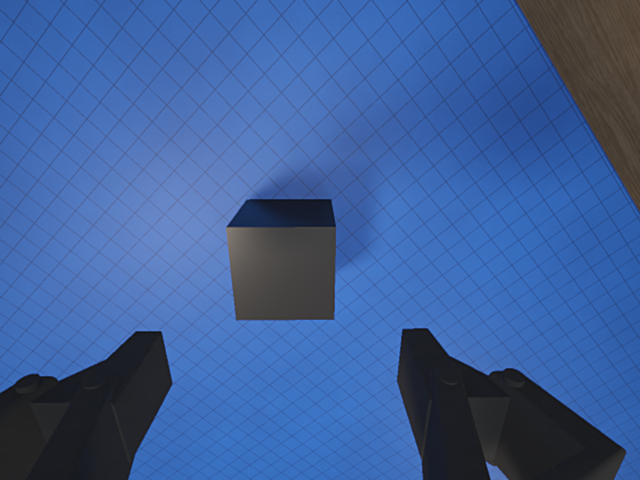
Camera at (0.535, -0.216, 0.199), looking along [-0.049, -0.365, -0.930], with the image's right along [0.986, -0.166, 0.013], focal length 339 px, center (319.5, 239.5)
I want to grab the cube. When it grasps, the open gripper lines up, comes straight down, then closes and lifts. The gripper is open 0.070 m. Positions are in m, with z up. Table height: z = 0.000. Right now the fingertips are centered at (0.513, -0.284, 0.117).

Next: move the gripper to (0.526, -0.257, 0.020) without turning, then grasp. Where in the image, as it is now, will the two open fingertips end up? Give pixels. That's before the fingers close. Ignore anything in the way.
(246, 190) and (377, 189)

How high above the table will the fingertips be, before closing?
0.020 m

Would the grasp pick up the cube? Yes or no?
No

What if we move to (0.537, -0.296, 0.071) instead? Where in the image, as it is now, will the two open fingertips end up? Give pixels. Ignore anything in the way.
(270, 299) and (429, 297)

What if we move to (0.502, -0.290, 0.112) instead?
(146, 366) and (362, 364)
